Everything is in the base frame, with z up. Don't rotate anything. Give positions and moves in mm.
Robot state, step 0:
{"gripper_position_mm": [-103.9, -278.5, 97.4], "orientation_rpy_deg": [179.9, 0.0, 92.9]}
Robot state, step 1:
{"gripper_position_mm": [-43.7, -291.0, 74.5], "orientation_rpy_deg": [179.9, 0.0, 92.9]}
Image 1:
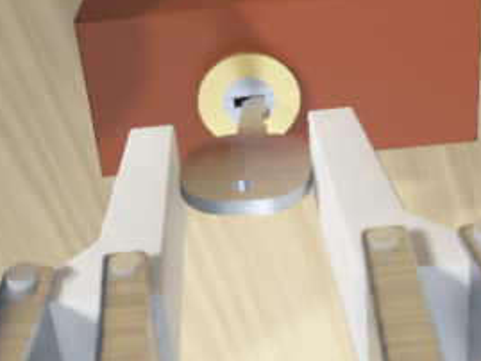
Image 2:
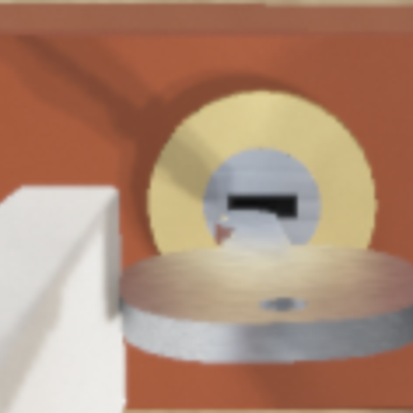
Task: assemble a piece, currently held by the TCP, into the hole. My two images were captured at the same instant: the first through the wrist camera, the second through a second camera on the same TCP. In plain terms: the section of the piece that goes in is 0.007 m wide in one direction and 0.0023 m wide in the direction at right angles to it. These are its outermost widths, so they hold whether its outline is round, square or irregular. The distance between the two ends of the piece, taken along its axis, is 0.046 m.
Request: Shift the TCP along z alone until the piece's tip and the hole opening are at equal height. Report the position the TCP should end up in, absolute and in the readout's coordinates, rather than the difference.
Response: [-43.7, -291.0, 72.4]
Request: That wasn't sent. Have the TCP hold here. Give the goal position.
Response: [-43.7, -291.0, 74.5]
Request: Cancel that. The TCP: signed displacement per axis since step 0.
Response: [60.2, -12.5, -22.9]
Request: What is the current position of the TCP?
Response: [-43.7, -291.0, 74.5]
